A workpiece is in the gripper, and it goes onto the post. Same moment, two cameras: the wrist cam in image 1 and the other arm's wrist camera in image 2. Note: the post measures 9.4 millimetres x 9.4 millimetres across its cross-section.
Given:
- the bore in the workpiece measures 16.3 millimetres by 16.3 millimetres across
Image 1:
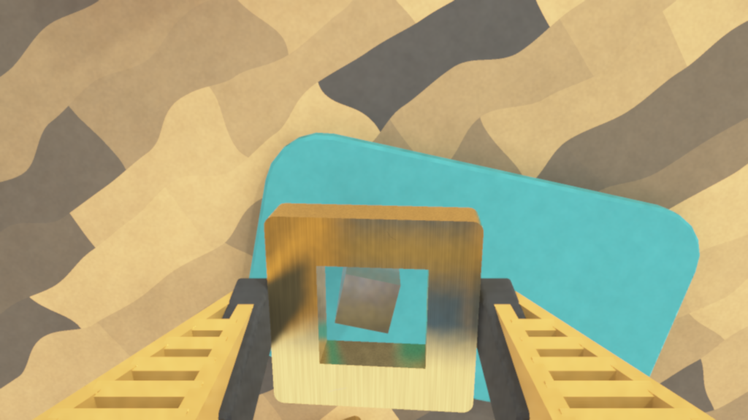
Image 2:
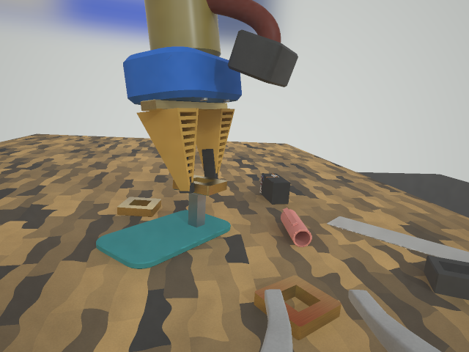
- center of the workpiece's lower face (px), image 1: (375, 297)
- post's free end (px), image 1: (367, 304)
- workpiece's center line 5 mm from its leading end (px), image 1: (373, 311)
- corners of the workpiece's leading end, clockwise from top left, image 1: (275, 202), (479, 207), (468, 385), (285, 376)
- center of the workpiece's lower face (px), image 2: (200, 189)
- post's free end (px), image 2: (197, 192)
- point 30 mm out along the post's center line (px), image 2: (198, 154)
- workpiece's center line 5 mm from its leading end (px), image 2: (200, 182)
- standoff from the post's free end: 3.9 mm
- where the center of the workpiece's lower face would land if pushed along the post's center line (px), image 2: (200, 194)
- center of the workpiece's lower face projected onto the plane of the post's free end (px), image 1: (375, 286)
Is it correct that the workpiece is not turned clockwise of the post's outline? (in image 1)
Yes
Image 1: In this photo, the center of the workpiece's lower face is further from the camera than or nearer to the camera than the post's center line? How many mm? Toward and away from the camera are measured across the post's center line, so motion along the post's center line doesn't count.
3.3 mm nearer
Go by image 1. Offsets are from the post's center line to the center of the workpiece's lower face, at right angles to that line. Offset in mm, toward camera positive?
3.3 mm
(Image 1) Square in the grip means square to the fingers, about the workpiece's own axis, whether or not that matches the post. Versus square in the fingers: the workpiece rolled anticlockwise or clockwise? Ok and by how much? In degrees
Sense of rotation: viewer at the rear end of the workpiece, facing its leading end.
0 degrees
